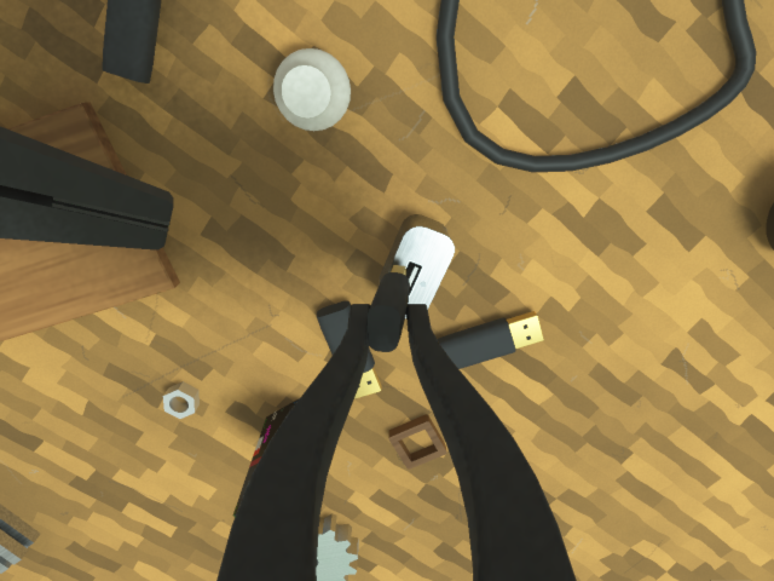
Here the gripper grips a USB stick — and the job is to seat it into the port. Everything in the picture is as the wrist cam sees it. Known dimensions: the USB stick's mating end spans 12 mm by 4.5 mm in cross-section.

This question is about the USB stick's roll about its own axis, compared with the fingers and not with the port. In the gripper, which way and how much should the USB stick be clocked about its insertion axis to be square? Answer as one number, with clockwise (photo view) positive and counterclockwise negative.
-3.5°
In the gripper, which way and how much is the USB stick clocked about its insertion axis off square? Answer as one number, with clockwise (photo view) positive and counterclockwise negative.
3.5°
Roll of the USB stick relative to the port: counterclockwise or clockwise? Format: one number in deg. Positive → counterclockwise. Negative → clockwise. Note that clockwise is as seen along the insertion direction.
18.7
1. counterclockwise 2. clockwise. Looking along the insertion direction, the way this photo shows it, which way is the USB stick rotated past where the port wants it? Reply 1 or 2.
1
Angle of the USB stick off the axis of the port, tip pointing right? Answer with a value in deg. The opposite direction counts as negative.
7.3
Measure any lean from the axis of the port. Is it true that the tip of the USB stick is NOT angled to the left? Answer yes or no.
yes
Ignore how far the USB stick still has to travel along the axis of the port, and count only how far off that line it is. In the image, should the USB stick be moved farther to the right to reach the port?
Yes
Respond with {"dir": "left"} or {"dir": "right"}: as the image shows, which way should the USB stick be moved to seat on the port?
{"dir": "right"}
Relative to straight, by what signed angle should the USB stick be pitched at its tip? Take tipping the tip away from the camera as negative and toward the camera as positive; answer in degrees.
+3.3°
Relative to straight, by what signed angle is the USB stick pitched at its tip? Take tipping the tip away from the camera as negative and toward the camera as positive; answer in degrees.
-3.3°
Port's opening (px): [409, 279]
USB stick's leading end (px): [398, 281]
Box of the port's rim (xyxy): [395, 260, 423, 296]
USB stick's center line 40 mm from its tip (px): [383, 327]
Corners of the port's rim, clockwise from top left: [409, 260], [423, 266], [409, 296], [395, 291]
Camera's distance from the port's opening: 18.9 cm
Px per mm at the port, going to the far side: 2.6
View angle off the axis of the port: 21.3 degrees
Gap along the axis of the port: 4.4 mm
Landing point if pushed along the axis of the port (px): [398, 277]
